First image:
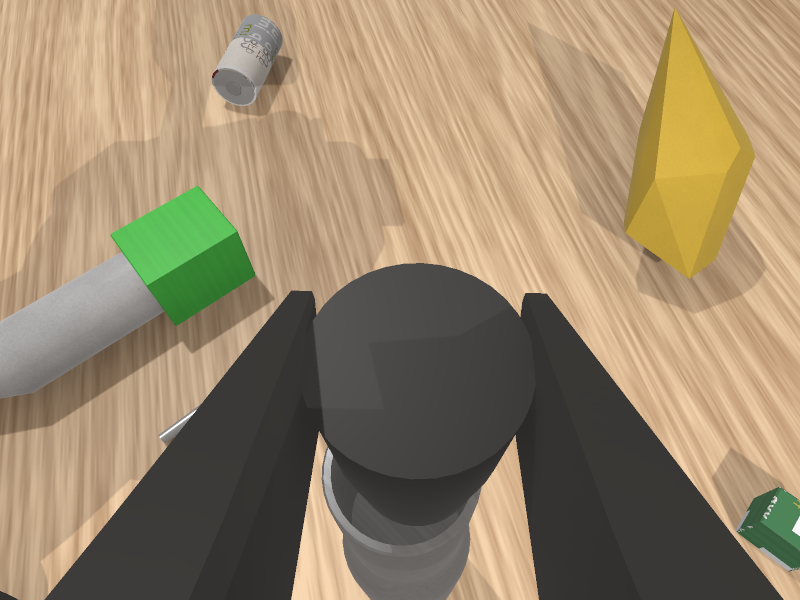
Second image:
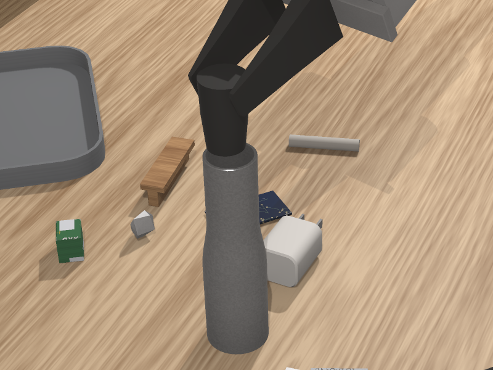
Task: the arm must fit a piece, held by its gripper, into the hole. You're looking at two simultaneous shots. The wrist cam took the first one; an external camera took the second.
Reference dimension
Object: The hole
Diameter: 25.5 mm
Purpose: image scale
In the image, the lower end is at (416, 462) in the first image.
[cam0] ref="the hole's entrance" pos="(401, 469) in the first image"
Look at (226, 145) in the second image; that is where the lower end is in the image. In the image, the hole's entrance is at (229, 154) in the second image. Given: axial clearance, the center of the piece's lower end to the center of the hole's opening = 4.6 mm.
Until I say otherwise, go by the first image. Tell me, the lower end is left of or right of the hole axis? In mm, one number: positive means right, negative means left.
2.6

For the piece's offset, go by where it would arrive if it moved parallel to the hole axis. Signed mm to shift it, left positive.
2.6 mm

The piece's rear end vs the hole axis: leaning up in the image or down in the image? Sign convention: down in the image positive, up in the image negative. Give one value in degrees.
0

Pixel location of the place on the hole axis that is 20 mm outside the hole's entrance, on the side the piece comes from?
(399, 433)

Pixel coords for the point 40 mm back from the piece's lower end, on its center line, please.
(417, 364)

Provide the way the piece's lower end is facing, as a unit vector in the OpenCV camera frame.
[0.02, 0.52, 0.85]

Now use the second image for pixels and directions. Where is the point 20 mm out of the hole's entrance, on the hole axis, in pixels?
(228, 122)

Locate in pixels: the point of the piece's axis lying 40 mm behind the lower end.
(222, 78)

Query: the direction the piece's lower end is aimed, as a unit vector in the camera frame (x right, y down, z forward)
[0.03, 0.82, 0.57]

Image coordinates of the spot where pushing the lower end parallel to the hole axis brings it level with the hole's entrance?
(226, 152)

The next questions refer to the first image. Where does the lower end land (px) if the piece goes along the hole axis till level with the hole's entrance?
(416, 470)
